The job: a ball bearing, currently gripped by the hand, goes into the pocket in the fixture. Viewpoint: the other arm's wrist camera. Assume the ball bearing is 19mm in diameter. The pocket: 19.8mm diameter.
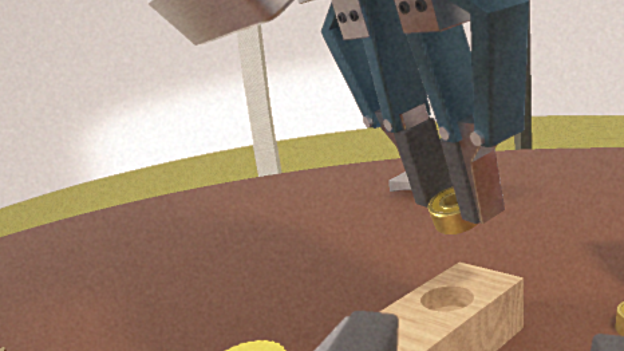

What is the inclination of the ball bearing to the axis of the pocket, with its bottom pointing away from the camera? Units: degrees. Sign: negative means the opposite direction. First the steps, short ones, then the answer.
If it were straight, the ball bearing would be seen about 71° from end-on
It's seen about 57° from end-on
Its upper end leans 71 - 57 = 14° towards the camera, so its bottom points away from the camera
=> 14

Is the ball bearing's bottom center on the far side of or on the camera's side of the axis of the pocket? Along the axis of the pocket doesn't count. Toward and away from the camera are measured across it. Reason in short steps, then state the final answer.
Bottom at (459, 218), pocket at (447, 298)
Gap along the axis ≈ 24.7 mm
Pushed straight in, it lands at (462, 278)
Its miss has a component of 19.0 px away from the camera
Scale that way ≈ 1.18 px/mm
Offset = 19.0 / 1.18 = 16.1 mm
=> Far side

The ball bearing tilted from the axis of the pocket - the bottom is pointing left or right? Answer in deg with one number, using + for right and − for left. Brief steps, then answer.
Bottom at (459, 218)
10 mm back along its center line: (451, 196)
If it were straight, that would be at (457, 193)
The difference has a component of 6.3 px left
At about 2.77 px/mm, that's 6.3 / 2.77 = 2.3 mm
Its upper end leans asin(2.3 / 10) = 13° that way, so its bottom points right
=> 13

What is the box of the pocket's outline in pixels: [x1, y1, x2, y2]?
[420, 286, 474, 311]

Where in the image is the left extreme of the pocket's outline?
(420, 300)

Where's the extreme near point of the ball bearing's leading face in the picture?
(462, 232)

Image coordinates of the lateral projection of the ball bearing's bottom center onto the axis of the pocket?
(442, 235)
